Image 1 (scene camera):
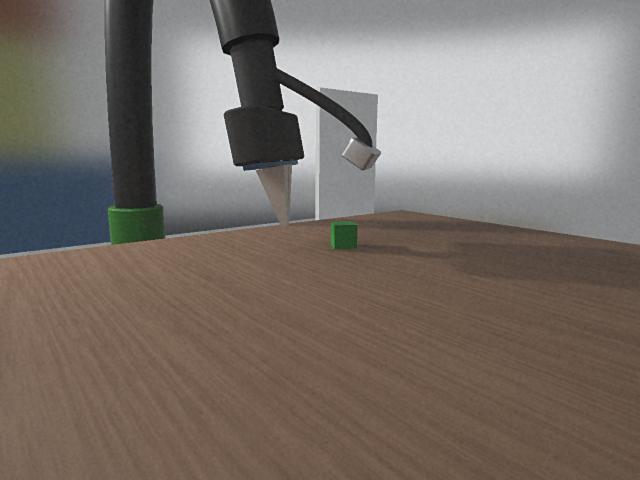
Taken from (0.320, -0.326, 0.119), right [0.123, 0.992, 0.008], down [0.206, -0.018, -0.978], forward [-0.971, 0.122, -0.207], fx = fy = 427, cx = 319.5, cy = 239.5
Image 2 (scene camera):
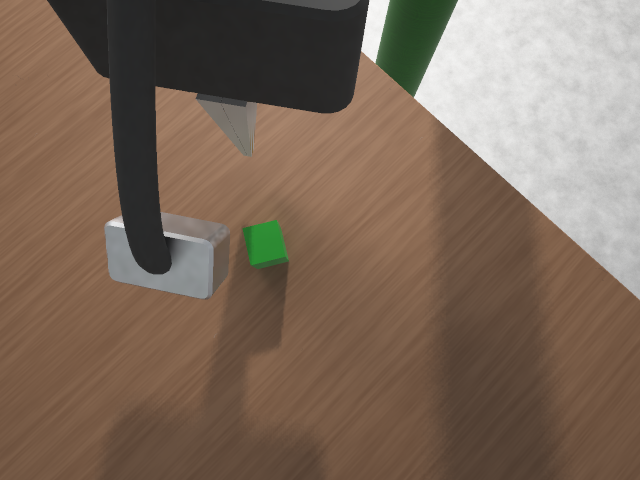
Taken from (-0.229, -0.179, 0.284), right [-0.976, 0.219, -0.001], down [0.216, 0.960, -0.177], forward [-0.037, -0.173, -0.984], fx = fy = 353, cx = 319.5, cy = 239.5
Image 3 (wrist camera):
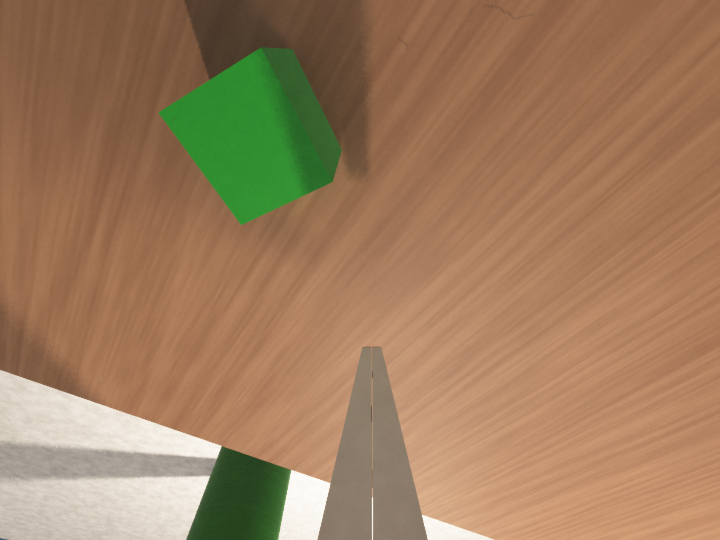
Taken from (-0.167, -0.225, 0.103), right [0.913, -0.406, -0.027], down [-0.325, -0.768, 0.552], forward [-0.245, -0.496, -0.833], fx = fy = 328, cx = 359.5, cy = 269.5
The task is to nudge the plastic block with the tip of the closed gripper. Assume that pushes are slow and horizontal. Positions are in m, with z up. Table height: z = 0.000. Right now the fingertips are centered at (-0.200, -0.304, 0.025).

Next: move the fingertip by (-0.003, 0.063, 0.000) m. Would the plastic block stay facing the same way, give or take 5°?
No.

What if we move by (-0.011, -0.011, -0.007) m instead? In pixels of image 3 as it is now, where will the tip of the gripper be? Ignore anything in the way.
(355, 362)

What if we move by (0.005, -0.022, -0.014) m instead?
(404, 356)

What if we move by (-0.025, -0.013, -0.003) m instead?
(325, 383)

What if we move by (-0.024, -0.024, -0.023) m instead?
(343, 359)
